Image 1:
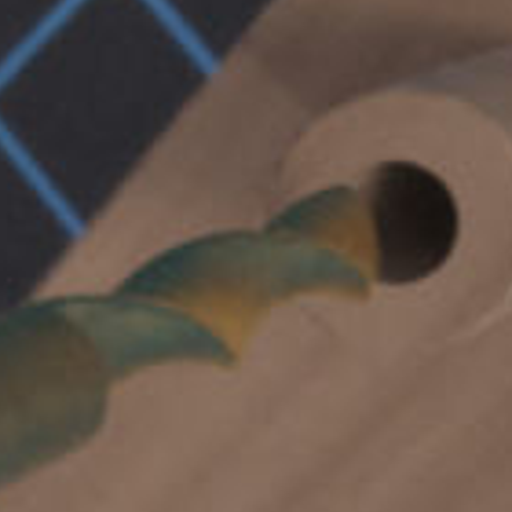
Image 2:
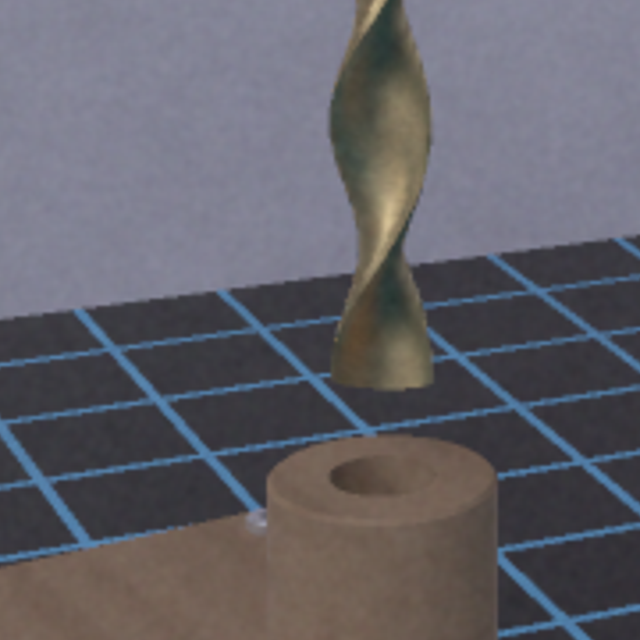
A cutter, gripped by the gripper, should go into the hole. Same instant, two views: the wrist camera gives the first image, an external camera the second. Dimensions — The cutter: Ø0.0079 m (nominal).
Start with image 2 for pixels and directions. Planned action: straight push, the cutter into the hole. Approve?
Yes. It's lined up and straight, so slide it straight in.
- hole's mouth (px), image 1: (394, 222)
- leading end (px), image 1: (349, 243)
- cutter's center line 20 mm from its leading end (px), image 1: (216, 303)
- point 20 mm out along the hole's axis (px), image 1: (273, 277)
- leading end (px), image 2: (381, 380)
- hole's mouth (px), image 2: (382, 475)
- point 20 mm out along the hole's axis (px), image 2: (381, 232)
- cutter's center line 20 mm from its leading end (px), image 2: (380, 133)
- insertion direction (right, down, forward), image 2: [-0.03, 0.97, 0.25]
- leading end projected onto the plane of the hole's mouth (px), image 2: (382, 475)
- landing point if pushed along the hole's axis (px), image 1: (394, 223)
